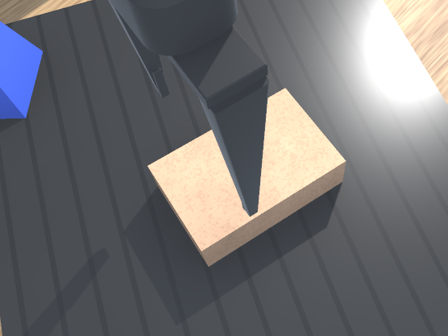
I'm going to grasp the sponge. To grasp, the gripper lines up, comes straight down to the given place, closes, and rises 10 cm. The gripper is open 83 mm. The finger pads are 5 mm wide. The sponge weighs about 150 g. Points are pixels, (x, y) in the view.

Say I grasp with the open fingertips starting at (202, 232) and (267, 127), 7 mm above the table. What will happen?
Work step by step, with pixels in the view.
Way in: a finger hits the sponge at (192, 220).
Answer: A finger hits the sponge on the way in.
